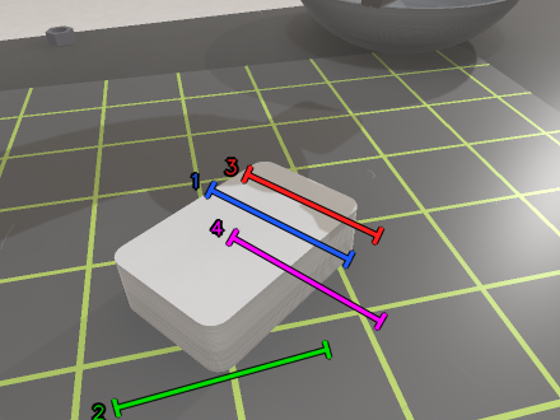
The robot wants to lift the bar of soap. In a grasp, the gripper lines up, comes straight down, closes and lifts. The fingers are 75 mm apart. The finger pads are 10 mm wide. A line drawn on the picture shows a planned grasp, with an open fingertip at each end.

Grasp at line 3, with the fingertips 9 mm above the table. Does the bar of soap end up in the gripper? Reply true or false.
false
